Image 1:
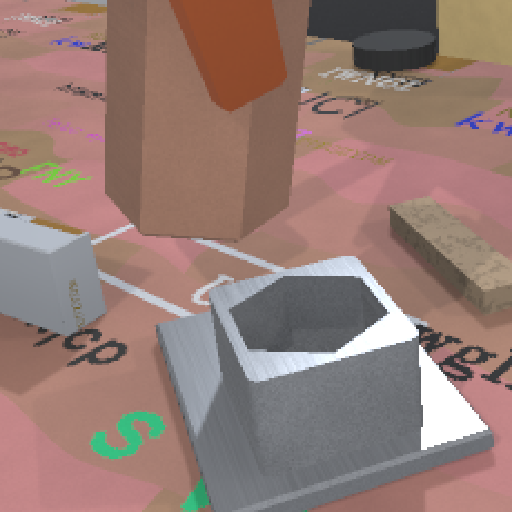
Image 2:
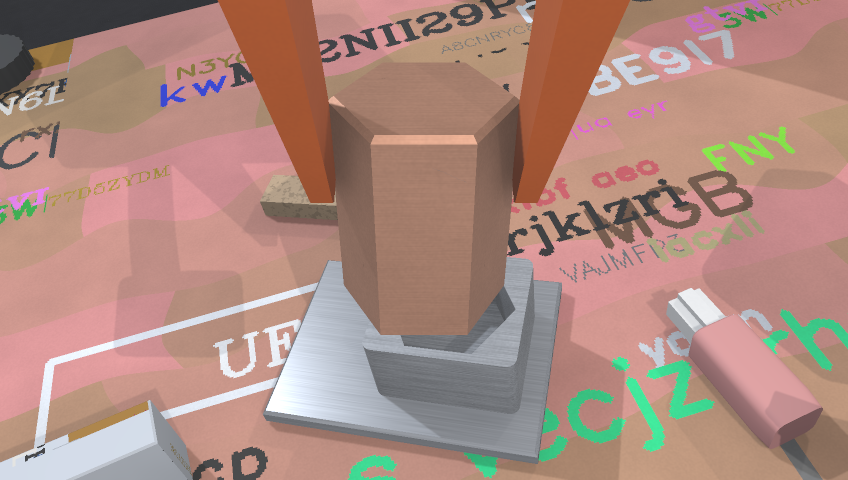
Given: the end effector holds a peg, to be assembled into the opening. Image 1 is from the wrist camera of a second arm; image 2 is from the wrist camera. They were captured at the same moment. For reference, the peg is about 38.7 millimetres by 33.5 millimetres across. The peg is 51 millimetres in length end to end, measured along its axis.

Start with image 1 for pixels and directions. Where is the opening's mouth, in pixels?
[307, 311]
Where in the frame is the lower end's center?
[197, 204]
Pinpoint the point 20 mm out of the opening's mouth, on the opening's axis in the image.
[299, 235]
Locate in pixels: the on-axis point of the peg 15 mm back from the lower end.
[201, 139]
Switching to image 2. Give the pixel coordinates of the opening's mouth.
[449, 302]
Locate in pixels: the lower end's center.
[424, 288]
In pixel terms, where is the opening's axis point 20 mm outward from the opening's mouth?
[442, 257]
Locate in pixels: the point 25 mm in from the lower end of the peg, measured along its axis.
[424, 204]
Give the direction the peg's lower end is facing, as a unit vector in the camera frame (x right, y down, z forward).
[0.00, 0.79, 0.62]
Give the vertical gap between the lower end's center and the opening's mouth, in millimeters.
33.7
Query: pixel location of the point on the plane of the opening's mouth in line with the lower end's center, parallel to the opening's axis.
[439, 365]
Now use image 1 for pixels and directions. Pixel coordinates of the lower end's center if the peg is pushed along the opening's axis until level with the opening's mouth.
[218, 338]
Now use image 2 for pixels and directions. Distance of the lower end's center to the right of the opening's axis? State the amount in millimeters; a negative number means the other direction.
-6.1
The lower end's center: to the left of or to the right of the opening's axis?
left
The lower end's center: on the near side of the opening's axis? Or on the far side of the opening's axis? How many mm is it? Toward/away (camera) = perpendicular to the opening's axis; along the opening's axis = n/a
21.1 mm to the near side
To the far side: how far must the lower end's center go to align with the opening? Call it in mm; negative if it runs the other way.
21.1
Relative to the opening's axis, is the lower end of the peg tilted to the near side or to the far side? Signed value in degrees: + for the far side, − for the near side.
-8
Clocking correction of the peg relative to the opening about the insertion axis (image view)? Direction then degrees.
CW 14 deg
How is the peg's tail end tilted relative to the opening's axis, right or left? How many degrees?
9° right
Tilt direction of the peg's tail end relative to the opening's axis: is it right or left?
right
